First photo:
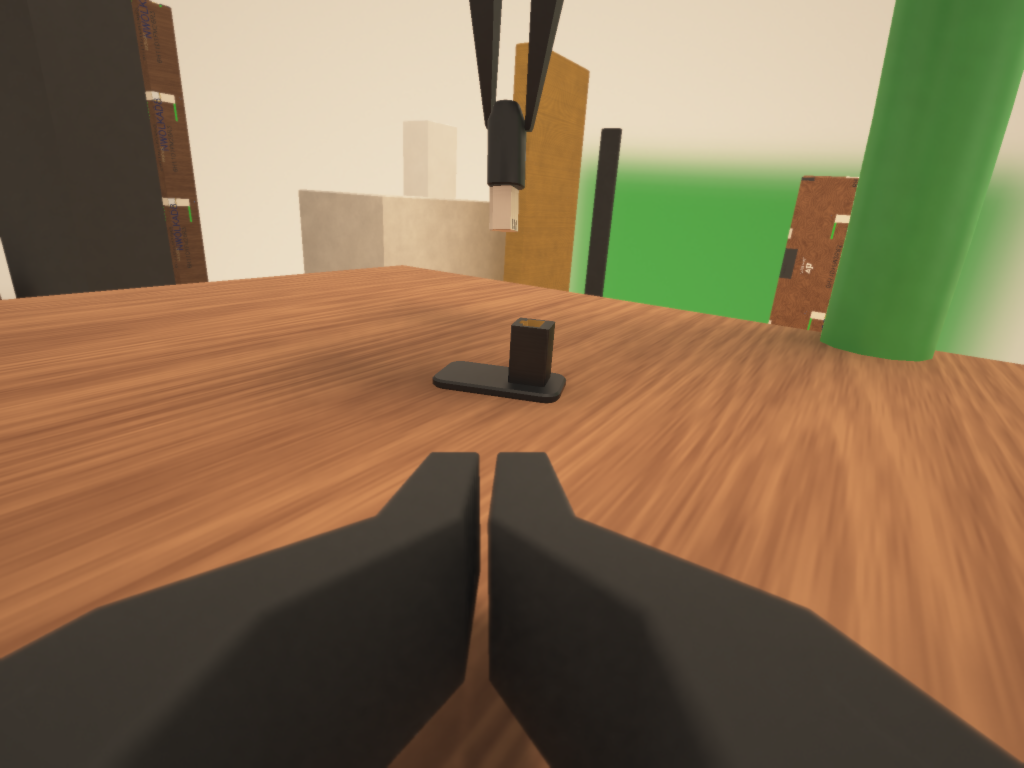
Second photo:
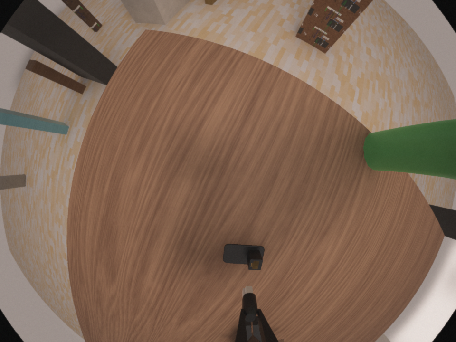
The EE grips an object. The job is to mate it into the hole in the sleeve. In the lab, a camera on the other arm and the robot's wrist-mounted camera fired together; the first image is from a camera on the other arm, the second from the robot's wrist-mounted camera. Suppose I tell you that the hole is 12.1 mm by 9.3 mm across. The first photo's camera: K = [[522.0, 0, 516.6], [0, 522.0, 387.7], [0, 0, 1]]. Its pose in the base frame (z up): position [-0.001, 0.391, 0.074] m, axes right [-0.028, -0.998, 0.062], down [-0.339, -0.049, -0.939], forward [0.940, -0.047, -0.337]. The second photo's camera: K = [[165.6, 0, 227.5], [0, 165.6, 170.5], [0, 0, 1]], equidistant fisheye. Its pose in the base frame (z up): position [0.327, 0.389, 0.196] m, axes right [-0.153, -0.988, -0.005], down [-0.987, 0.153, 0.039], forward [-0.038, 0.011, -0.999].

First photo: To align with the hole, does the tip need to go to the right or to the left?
Right
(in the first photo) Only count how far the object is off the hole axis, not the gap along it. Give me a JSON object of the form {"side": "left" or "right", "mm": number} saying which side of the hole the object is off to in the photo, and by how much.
{"side": "left", "mm": 13}
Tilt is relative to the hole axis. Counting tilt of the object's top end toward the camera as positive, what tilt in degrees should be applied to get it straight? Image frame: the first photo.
6°
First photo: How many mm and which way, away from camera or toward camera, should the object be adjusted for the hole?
8 mm away from the camera.
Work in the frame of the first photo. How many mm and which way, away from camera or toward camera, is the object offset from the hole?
8 mm toward the camera.
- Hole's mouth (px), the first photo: (533, 323)
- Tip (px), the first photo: (505, 230)
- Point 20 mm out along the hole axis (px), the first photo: (537, 272)
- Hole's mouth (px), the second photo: (255, 264)
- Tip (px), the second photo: (248, 290)
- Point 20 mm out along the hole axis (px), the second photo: (258, 274)
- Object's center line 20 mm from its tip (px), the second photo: (249, 302)
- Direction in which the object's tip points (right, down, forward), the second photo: [0.06, 0.07, 1.00]
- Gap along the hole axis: 35 mm
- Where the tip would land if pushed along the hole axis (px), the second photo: (245, 271)
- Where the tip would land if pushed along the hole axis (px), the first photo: (500, 325)
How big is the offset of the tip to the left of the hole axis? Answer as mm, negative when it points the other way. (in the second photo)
14
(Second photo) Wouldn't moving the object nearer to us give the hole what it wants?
Yes
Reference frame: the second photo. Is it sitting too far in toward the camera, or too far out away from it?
Too far out away from it
